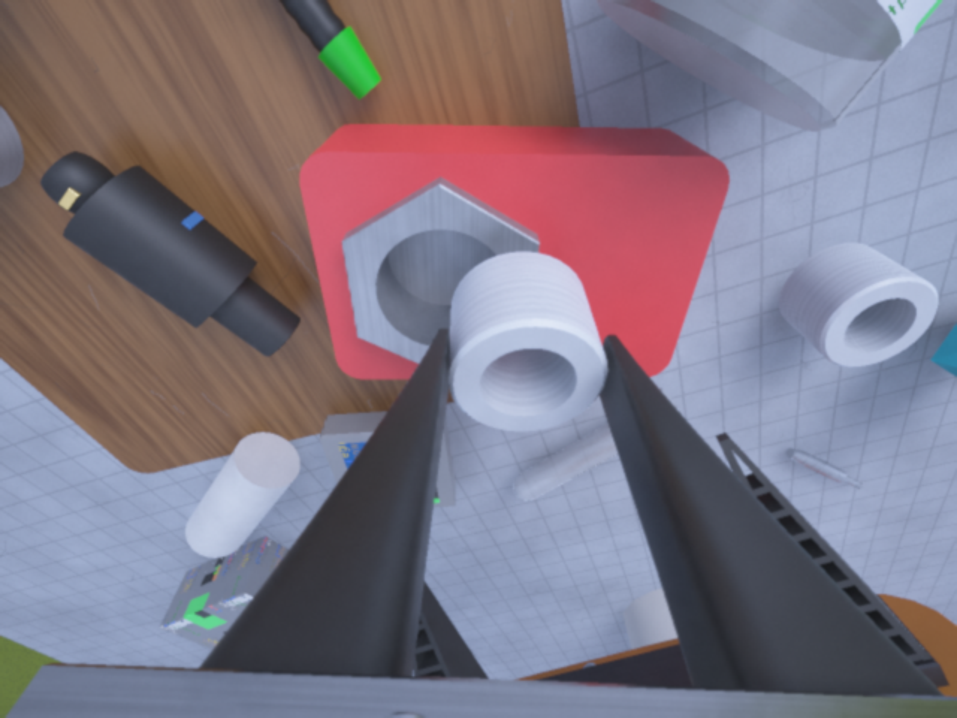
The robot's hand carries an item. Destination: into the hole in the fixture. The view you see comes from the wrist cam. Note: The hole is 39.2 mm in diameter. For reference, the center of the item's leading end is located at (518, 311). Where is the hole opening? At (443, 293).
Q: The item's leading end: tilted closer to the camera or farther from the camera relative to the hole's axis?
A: Closer
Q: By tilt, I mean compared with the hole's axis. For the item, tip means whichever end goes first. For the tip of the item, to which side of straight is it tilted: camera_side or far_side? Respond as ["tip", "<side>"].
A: ["tip", "camera_side"]
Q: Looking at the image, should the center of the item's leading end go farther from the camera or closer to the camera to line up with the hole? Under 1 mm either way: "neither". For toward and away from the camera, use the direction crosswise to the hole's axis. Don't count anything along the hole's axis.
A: Closer
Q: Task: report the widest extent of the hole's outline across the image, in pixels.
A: 134 px
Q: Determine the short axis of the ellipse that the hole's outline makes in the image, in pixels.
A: 117 px
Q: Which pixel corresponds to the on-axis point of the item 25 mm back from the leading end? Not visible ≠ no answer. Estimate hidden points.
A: (526, 373)
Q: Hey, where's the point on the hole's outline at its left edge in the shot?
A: (376, 297)
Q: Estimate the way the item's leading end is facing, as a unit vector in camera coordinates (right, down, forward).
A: [-0.02, -0.68, 0.73]
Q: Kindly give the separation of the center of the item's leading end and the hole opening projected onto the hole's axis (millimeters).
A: 8 mm
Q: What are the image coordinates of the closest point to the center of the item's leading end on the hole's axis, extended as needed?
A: (441, 308)
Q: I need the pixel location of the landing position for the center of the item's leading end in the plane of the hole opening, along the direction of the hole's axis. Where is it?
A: (515, 296)
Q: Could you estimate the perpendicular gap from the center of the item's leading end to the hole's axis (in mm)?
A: 21 mm
